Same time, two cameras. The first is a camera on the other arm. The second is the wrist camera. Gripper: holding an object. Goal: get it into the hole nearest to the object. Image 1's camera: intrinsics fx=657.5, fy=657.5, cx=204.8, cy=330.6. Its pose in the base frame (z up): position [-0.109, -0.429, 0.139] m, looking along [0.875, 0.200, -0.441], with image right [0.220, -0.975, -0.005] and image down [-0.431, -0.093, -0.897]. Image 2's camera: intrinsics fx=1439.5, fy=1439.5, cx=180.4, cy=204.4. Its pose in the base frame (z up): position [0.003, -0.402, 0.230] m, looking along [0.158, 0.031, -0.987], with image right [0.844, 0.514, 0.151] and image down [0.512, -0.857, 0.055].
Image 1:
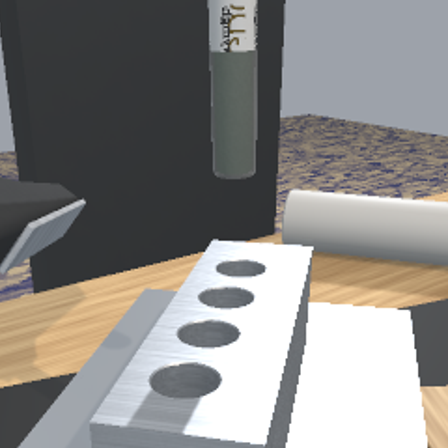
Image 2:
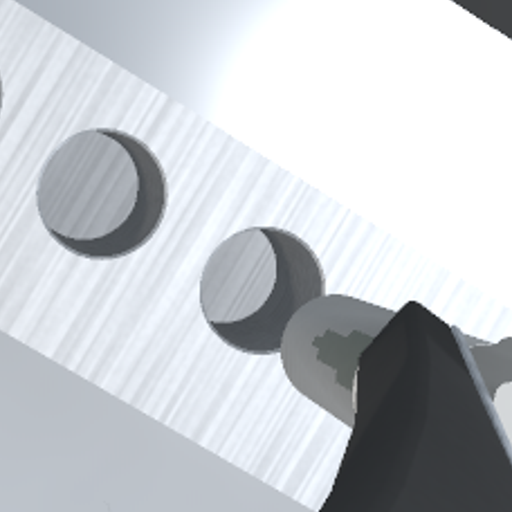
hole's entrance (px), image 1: (226, 297)
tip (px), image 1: (234, 174)
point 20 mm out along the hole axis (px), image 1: (227, 220)
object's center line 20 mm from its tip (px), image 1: (233, 83)
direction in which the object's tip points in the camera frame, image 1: [0.03, 0.88, 0.47]
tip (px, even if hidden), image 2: (332, 348)
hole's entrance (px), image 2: (263, 290)
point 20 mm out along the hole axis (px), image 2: (305, 314)
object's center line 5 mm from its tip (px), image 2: (346, 355)
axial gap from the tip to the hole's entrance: 31.0 mm
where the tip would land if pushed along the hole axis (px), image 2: (261, 305)
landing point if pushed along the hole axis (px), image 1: (232, 296)
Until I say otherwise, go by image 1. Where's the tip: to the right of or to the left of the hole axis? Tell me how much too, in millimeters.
1.6 mm right
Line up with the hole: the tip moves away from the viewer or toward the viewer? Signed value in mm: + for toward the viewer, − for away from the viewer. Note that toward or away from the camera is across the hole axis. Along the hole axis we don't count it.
0.5
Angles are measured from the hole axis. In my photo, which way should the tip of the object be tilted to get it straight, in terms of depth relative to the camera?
Toward the camera
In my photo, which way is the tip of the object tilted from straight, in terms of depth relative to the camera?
Away from the camera
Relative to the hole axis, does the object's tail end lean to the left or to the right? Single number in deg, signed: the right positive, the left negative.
-2
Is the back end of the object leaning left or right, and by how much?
Left, 2°
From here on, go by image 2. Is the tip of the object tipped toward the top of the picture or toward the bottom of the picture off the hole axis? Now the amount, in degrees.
2° down
